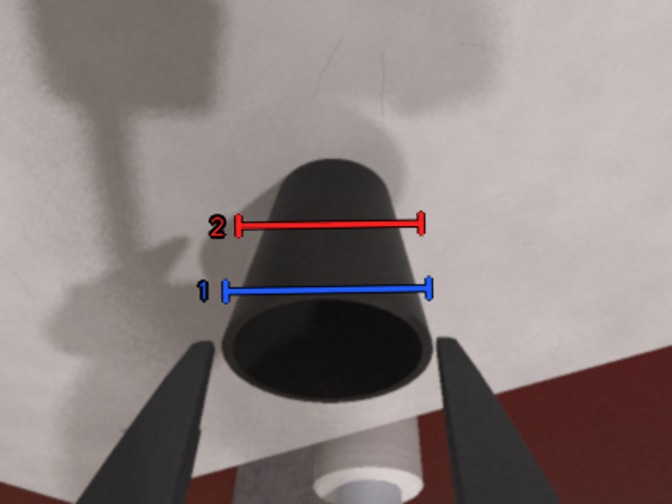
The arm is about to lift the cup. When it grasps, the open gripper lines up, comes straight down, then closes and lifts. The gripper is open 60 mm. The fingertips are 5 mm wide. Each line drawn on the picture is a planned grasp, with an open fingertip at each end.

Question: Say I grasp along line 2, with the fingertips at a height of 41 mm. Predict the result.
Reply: It slips out as the fingers close.
